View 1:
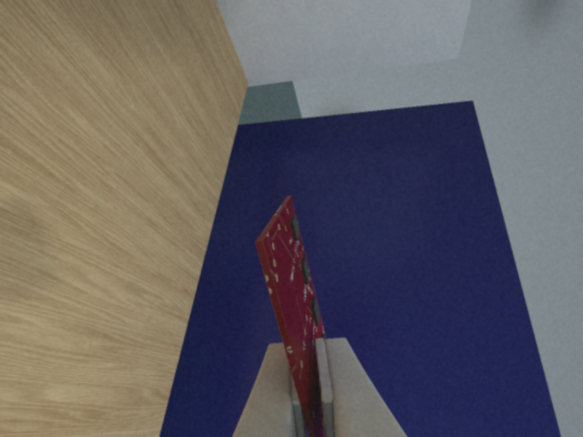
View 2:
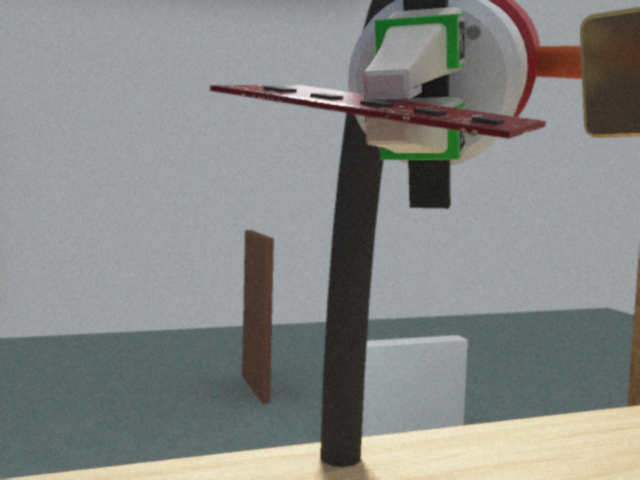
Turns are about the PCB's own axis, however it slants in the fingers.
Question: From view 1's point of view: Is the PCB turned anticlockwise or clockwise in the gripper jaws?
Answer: anticlockwise
